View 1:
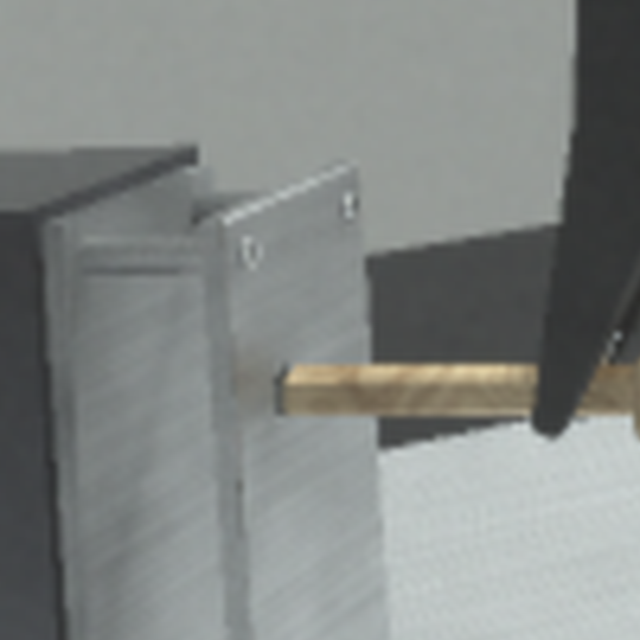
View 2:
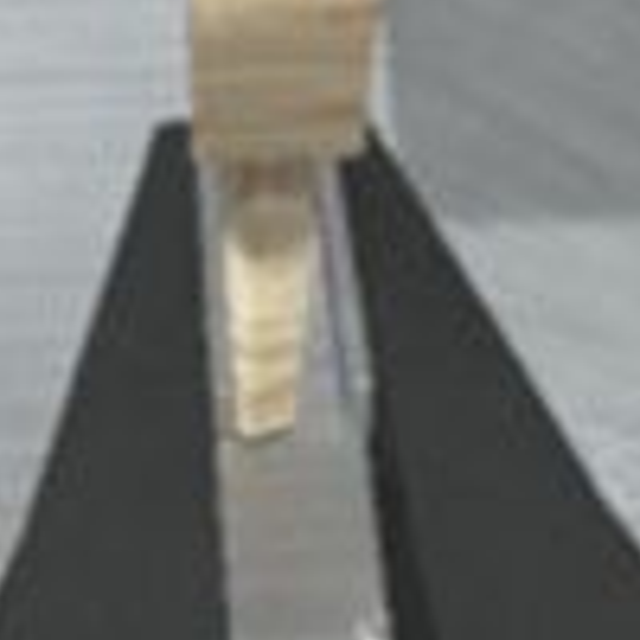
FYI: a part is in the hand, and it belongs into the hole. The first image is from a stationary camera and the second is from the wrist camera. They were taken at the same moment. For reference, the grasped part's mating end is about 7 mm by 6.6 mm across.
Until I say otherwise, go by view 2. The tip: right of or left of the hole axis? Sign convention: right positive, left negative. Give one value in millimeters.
0
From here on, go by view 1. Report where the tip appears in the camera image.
[294, 392]
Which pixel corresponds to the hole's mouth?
[284, 391]
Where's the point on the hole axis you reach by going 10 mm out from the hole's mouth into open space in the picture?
[351, 391]
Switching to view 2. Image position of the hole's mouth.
[258, 409]
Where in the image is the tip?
[259, 401]
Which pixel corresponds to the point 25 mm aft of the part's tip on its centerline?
[264, 276]
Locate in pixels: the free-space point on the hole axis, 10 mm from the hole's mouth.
[260, 365]
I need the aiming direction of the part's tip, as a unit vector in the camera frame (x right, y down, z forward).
[0.02, 0.46, 0.89]
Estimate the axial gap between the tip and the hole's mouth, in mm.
2
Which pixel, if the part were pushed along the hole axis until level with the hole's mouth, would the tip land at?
[259, 407]
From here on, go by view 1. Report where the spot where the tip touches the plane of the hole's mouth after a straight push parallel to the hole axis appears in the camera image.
[284, 392]
